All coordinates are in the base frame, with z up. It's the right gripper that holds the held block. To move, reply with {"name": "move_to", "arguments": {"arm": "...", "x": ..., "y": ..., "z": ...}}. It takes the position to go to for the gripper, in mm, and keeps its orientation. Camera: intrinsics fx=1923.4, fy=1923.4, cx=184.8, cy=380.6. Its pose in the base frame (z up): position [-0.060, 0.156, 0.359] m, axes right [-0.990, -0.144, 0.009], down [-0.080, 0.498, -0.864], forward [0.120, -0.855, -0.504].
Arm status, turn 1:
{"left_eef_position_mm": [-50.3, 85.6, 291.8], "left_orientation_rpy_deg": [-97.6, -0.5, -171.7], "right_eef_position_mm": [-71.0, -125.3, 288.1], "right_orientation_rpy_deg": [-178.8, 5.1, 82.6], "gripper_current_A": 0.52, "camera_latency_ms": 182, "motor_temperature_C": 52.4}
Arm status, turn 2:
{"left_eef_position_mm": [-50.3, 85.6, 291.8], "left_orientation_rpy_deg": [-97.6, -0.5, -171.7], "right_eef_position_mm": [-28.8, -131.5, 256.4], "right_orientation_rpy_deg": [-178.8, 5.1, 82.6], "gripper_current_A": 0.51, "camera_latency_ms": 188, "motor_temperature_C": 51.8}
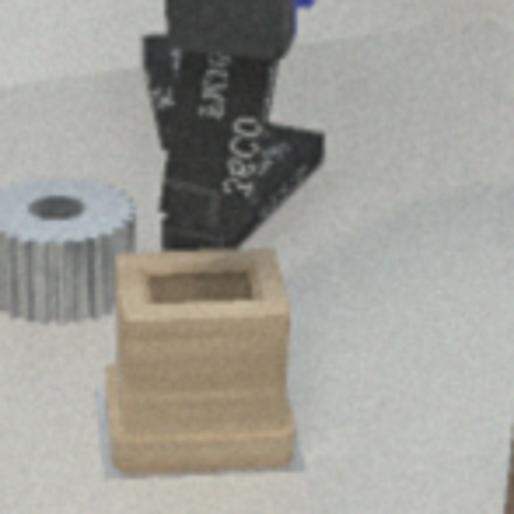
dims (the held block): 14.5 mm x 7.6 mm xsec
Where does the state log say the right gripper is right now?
[-28.8, -131.5, 256.4]
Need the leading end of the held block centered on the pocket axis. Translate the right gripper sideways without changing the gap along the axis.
{"name": "move_to", "arguments": {"arm": "right", "x": -27.8, "y": -136.2, "z": 256.7}}
